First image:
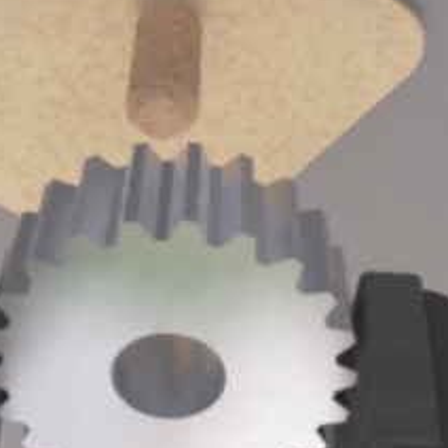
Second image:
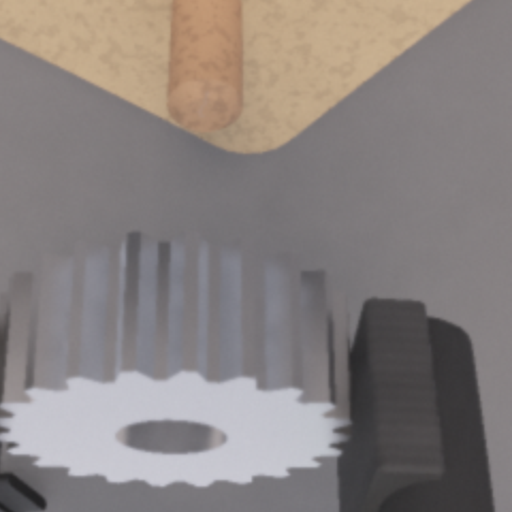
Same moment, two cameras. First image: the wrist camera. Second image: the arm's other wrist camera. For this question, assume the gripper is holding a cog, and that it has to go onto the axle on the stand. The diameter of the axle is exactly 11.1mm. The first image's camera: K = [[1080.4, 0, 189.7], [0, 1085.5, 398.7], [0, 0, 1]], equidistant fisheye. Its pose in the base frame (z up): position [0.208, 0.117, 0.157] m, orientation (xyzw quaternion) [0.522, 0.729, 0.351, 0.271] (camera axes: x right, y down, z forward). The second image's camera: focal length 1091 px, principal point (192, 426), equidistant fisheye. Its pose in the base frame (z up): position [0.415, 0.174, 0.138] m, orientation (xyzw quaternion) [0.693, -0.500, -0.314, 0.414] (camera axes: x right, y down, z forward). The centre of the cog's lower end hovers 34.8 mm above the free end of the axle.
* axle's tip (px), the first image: (161, 118)
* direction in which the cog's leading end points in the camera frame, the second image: [0.02, -0.95, 0.32]
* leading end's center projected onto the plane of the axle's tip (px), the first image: (184, 120)
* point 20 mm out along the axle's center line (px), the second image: (202, 223)
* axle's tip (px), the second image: (204, 115)
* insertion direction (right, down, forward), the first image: [0.03, -0.79, 0.61]
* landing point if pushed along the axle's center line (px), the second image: (181, 113)
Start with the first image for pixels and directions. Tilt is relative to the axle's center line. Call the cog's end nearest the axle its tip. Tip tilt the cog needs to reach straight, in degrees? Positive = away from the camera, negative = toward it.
-9°
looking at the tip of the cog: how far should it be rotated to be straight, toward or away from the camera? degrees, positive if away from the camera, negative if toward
-9°
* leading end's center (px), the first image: (174, 291)
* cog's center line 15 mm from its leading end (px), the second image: (171, 428)
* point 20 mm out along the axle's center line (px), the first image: (154, 208)
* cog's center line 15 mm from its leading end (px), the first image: (168, 370)
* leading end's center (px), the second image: (174, 314)
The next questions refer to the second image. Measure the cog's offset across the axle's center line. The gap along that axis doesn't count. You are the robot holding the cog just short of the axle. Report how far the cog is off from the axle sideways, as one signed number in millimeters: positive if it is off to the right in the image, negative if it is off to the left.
-3 mm
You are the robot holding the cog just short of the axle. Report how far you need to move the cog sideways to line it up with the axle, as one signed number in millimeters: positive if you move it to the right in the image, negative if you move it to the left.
+3 mm
